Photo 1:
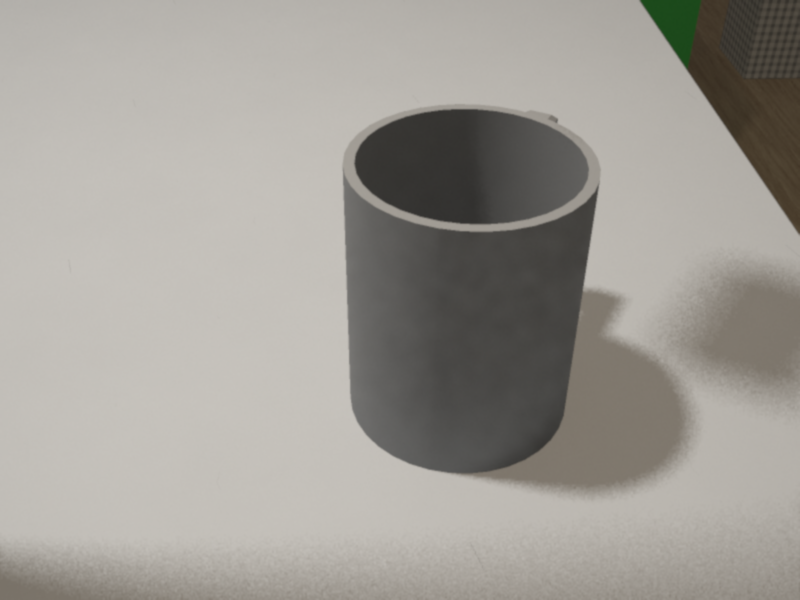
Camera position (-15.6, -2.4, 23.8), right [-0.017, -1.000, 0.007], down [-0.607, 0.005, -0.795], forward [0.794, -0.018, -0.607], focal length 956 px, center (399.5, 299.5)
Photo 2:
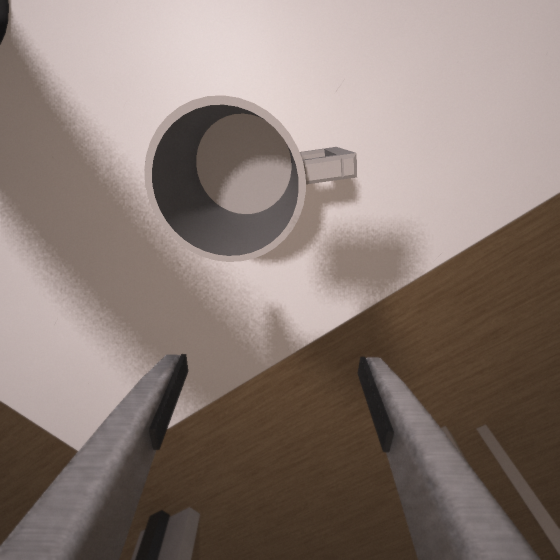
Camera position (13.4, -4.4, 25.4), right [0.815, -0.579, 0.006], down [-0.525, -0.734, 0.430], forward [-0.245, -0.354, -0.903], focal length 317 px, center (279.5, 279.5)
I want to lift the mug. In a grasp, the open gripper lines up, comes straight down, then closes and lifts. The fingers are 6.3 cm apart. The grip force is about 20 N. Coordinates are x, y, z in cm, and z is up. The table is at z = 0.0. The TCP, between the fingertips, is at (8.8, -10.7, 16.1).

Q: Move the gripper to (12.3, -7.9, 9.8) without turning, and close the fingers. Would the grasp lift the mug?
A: No
